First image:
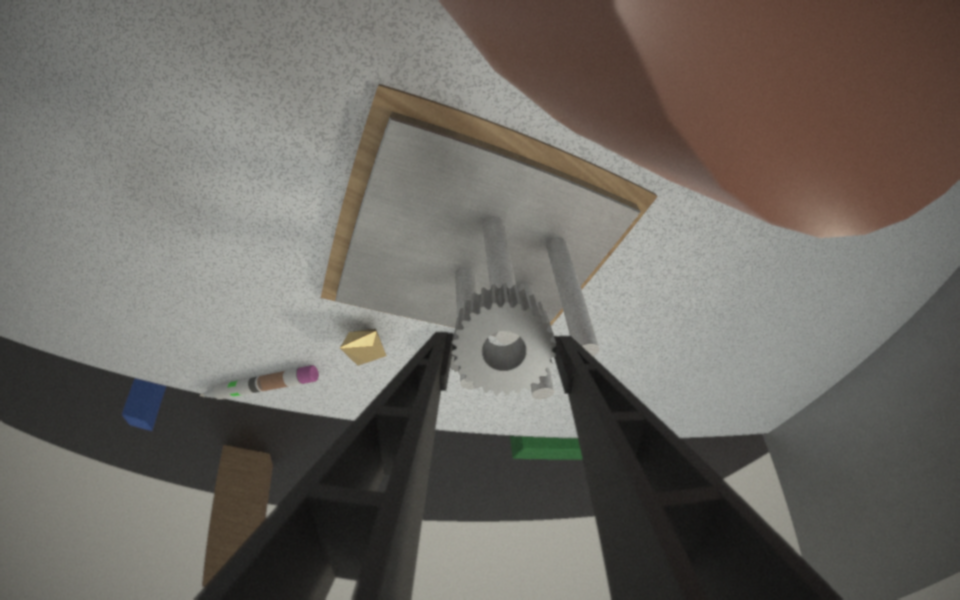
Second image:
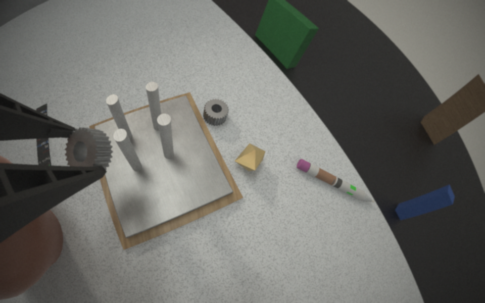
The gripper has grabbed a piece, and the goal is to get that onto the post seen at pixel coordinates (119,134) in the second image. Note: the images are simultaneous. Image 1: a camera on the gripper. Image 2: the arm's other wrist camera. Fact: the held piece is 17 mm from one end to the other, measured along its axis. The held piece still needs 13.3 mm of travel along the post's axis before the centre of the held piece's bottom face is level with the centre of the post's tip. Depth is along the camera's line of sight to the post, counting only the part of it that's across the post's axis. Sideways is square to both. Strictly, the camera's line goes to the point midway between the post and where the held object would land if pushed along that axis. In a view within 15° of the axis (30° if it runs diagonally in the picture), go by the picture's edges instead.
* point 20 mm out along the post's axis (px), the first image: [516, 380]
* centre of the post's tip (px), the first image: [510, 335]
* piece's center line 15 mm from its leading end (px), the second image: [81, 151]

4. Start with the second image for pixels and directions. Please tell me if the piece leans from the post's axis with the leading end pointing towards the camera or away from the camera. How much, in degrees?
away, 9 deg

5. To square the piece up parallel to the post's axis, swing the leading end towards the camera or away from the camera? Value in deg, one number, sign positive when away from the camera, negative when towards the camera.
-9
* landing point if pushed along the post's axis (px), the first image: [498, 297]
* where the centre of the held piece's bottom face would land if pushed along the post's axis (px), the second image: [102, 159]
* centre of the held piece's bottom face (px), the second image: [96, 151]
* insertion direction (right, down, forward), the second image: [-0.25, 0.41, 0.88]
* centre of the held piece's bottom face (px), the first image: [502, 327]

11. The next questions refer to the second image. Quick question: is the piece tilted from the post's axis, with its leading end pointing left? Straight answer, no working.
no

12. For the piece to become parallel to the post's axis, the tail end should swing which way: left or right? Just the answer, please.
right
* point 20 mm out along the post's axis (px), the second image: [113, 120]

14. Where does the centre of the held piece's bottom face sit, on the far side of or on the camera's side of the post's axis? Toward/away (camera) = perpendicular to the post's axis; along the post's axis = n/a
camera's side
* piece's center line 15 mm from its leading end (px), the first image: [504, 348]

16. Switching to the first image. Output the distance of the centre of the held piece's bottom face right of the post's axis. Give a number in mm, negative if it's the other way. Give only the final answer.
-2

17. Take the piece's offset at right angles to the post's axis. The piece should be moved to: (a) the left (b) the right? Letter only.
b

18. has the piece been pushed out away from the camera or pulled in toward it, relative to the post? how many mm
pulled in toward the camera, 23 mm

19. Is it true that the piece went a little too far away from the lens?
No
